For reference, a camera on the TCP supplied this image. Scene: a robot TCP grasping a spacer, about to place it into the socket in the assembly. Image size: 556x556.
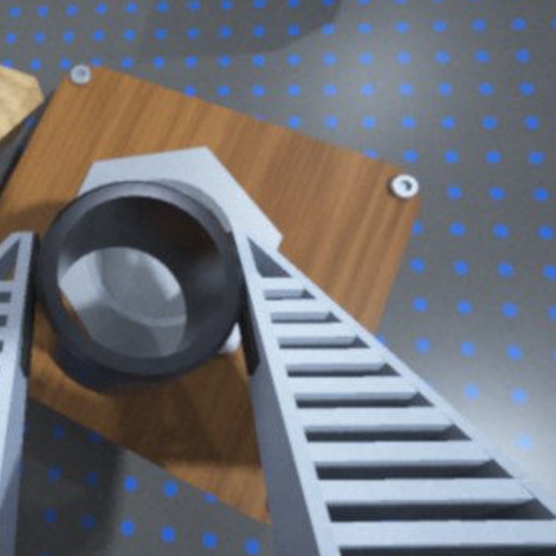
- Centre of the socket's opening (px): [159, 249]
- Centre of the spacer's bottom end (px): [120, 309]
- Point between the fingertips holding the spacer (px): [132, 239]
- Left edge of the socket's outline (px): [93, 252]
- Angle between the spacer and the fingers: 75 deg

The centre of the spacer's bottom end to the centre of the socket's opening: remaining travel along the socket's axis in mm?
Can't tell exactly when looking along the axis: probably 15 to 30 mm. A side view would help.
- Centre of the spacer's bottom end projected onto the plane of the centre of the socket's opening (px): [134, 317]
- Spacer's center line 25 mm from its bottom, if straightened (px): [99, 296]
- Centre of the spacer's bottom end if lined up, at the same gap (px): [151, 227]

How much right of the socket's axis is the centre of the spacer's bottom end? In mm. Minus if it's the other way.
-7

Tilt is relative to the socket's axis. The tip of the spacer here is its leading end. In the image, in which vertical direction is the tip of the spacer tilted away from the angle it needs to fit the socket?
Down

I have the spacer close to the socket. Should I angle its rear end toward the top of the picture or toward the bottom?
Bottom

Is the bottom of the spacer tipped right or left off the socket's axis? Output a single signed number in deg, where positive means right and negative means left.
-16

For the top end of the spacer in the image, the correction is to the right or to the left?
left

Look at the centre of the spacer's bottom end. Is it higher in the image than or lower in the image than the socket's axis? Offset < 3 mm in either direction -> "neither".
Lower

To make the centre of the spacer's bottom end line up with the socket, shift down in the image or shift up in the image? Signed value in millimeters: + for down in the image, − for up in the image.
-18
